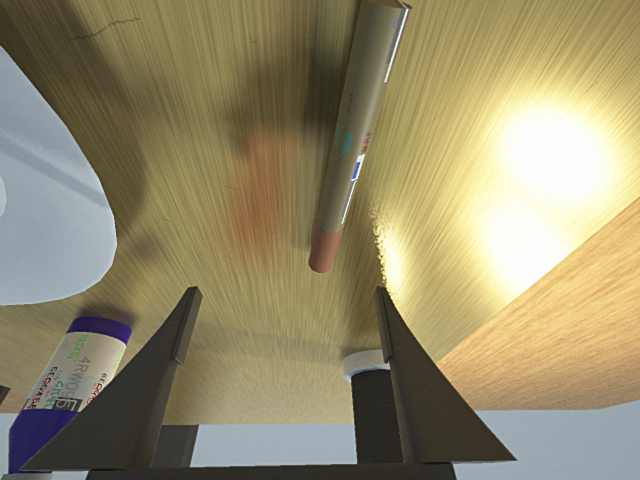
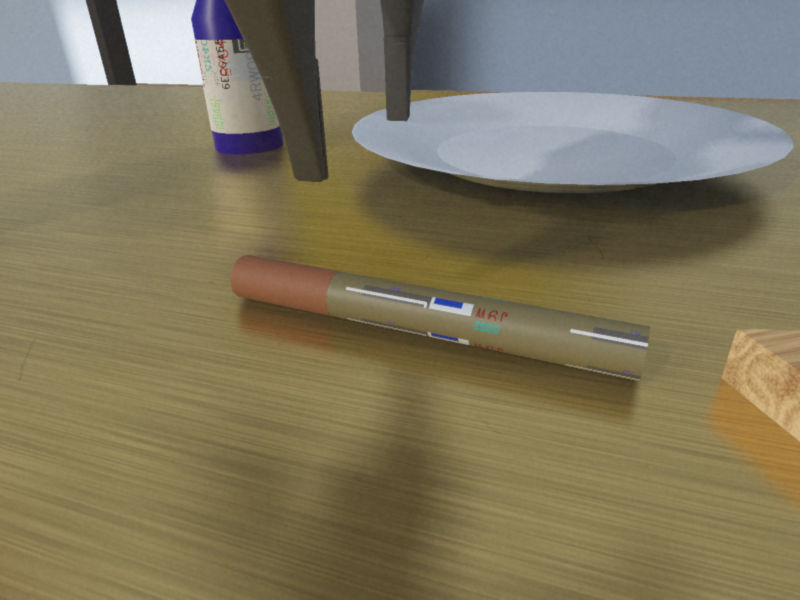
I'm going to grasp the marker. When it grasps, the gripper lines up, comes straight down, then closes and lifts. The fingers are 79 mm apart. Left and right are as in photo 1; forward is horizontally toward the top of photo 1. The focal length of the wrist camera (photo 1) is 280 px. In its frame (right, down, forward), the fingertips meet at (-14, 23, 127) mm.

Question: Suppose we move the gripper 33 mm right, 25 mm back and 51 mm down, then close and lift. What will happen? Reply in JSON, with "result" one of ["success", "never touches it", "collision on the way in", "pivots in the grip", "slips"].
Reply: {"result": "success"}

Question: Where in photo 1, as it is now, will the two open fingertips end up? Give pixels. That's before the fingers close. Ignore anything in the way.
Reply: (285, 240) and (408, 240)

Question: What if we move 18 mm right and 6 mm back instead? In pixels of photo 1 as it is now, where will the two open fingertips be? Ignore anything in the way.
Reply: (244, 296) and (411, 296)

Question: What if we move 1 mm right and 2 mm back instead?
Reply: (203, 292) and (375, 292)

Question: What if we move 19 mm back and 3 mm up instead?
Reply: (211, 315) and (369, 315)

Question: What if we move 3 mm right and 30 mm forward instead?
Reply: (182, 249) and (394, 250)
